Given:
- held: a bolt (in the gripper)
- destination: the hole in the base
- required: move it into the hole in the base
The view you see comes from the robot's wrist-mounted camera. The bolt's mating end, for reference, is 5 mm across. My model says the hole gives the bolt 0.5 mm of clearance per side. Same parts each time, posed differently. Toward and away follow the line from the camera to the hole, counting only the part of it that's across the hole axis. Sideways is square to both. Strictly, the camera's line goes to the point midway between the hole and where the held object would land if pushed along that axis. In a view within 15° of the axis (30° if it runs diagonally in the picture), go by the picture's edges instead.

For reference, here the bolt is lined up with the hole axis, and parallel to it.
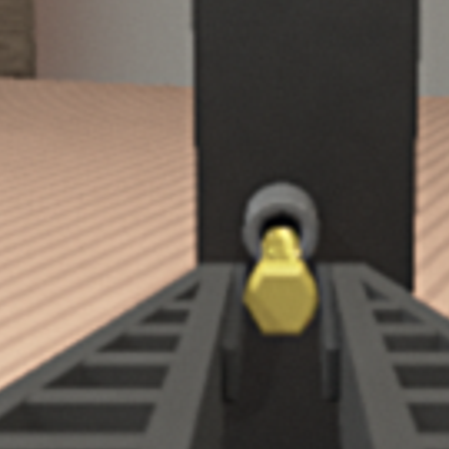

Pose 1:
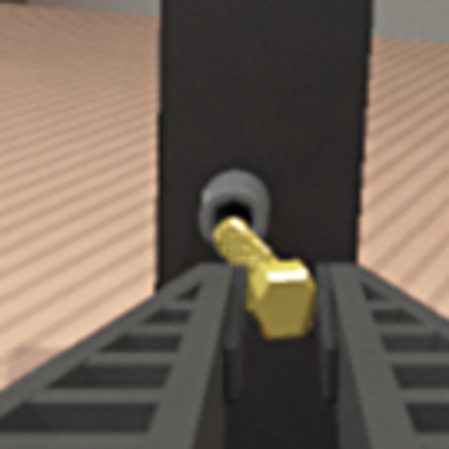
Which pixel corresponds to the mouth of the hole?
[233, 221]
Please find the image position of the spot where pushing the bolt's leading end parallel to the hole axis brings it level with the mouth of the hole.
[237, 196]
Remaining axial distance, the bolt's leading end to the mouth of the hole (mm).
22 mm

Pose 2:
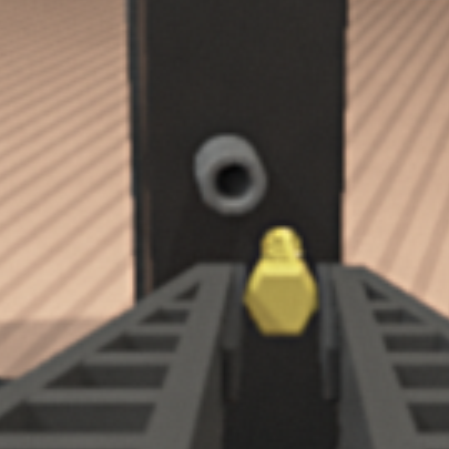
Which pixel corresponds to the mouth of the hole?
[233, 184]
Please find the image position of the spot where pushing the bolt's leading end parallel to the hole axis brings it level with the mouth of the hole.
[253, 183]
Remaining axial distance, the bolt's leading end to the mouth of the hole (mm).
32 mm

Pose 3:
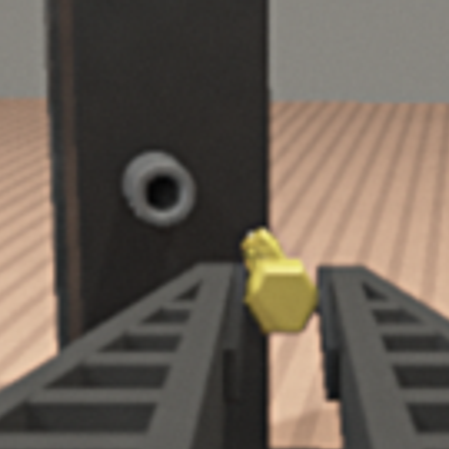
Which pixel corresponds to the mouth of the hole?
[163, 195]
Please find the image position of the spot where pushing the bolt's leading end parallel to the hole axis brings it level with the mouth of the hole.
[213, 198]
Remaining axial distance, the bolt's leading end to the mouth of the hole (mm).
Hard to tell from nearly end-on: about 18 to 41 mm. A look from the side would help.

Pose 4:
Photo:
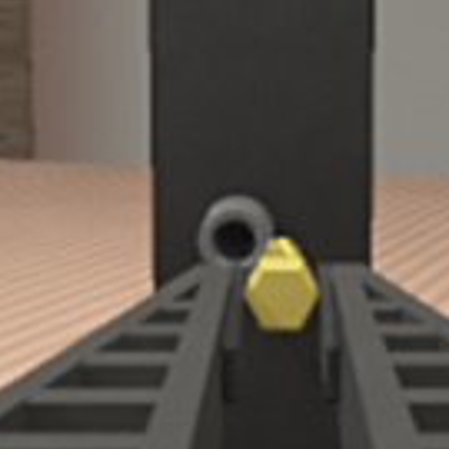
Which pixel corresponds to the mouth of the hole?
[235, 243]
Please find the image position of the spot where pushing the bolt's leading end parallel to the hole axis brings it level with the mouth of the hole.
[281, 249]
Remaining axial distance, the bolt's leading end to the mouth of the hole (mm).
Hard to tell from nearly end-on: about 0 to 10 mm. A look from the side would help.

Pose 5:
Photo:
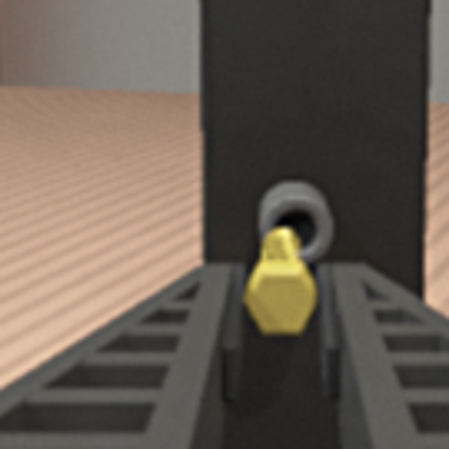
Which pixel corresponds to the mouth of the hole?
[296, 232]
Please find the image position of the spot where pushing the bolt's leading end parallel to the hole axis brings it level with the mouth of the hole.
[279, 232]
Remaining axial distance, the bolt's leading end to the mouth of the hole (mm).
Hard to tell from nearly end-on: about 0 to 12 mm. A look from the side would help.

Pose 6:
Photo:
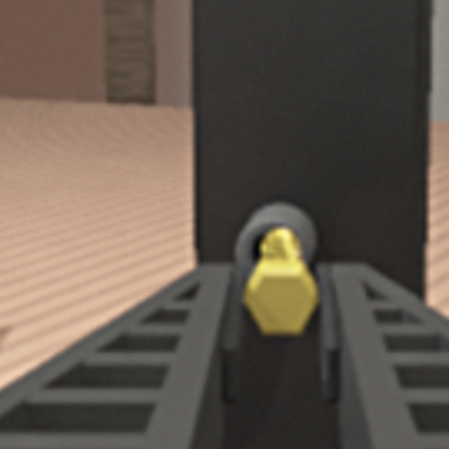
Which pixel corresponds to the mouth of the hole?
[272, 255]
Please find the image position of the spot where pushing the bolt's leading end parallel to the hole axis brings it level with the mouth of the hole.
[283, 242]
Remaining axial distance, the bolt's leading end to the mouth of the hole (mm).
Hard to tell from nearly end-on: about 0 to 6 mm. A look from the side would help.

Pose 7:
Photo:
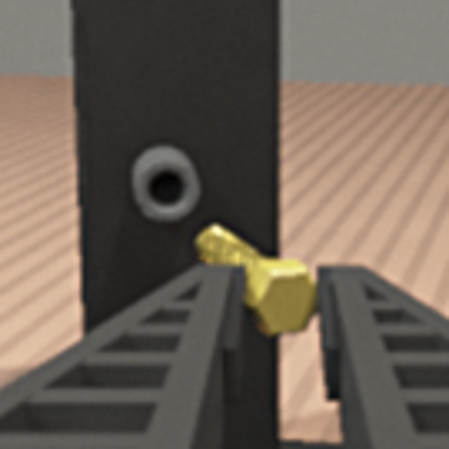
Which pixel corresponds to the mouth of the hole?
[167, 190]
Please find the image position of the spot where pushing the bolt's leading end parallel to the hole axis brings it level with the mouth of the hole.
[193, 192]
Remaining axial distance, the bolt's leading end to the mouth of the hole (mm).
Hard to tell from nearly end-on: about 18 to 40 mm. A look from the side would help.
